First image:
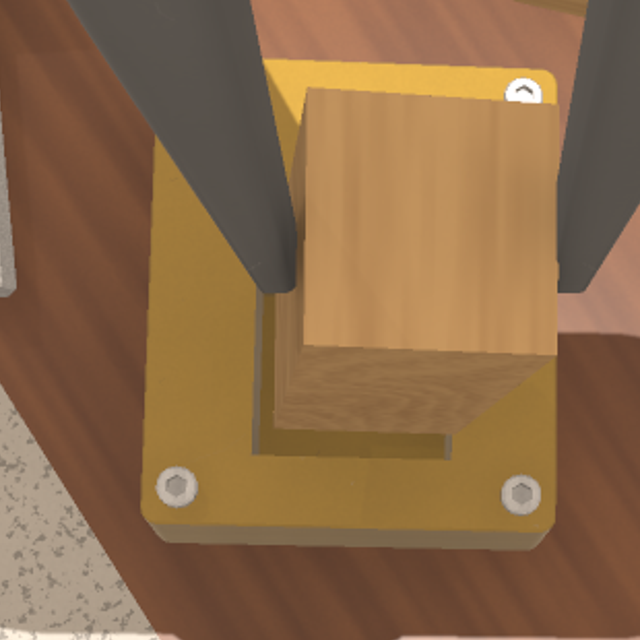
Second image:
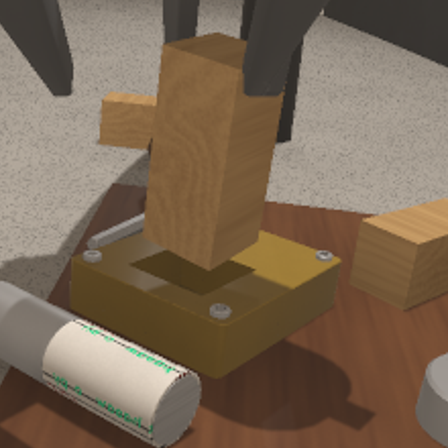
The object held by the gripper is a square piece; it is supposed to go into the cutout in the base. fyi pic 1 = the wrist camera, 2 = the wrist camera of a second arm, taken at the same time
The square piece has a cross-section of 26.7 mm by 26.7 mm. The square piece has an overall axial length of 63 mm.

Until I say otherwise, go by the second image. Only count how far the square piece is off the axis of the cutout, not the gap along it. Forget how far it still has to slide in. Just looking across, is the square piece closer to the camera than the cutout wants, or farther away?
closer
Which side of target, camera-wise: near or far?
Near.
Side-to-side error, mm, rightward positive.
2 mm
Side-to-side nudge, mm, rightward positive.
-2 mm
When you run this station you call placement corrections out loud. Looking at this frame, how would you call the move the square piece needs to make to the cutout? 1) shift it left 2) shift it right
1
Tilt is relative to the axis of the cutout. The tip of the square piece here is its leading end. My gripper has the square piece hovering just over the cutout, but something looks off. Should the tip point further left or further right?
Further right.
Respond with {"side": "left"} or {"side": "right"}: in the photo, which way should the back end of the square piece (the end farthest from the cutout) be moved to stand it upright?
{"side": "left"}
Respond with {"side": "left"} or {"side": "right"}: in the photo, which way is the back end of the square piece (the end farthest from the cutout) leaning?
{"side": "right"}
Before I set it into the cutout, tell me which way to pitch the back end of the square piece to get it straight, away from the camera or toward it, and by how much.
Away from the camera by 8°
